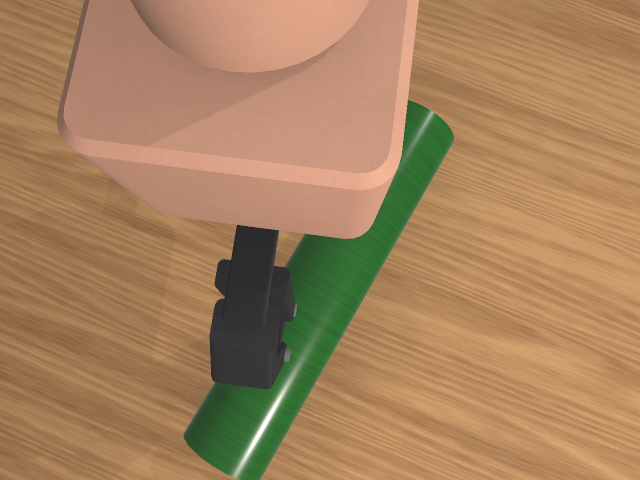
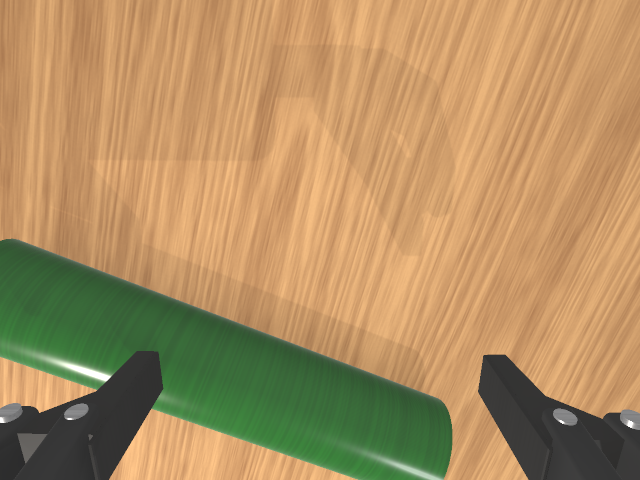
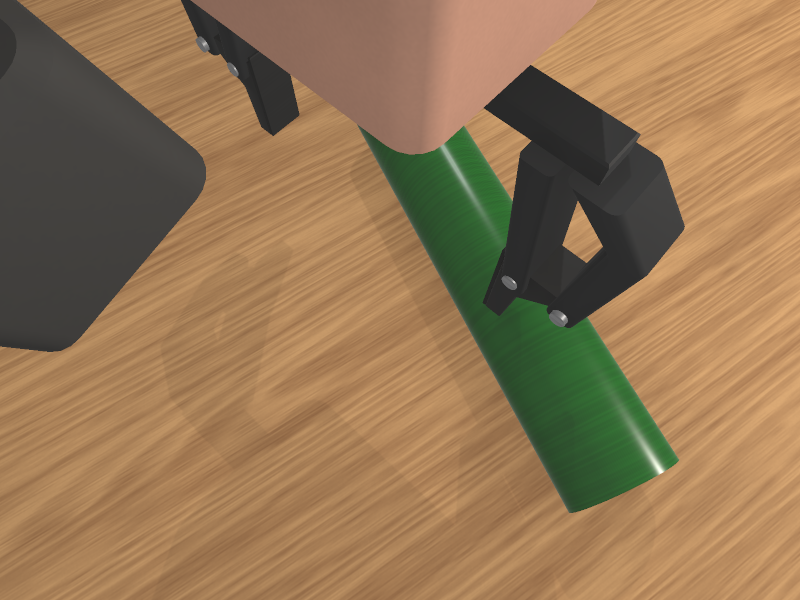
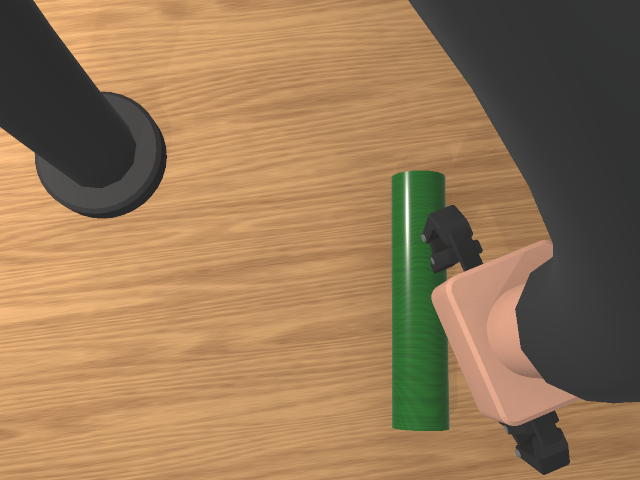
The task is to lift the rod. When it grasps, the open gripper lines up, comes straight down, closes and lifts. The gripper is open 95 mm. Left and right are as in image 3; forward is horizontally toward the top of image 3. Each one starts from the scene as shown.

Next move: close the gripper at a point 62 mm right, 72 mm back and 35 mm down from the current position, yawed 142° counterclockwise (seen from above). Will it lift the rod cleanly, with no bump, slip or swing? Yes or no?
No

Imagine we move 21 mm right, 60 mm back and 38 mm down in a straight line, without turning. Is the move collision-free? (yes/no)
no

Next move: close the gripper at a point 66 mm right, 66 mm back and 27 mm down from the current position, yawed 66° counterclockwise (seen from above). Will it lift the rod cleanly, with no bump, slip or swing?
Yes.

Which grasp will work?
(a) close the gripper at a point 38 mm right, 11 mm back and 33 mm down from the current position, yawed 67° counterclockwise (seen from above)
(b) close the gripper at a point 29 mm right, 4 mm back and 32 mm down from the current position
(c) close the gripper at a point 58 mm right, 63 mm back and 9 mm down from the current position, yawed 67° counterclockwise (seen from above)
(a)

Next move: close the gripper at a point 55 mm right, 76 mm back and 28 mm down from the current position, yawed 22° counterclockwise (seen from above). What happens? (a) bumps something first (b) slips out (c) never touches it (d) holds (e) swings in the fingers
b

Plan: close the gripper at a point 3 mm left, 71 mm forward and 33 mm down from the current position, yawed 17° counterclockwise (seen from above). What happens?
A finger catches its edge, and pushes it aside.

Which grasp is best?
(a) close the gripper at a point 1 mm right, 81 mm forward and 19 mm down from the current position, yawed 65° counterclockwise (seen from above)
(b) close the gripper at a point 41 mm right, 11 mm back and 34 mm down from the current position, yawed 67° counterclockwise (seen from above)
(b)

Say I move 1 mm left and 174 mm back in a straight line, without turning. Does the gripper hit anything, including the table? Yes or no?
No

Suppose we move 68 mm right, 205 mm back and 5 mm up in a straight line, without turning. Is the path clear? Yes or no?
Yes

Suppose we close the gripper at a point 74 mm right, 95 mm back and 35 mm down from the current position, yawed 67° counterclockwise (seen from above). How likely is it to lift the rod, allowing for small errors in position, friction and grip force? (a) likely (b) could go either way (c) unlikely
b
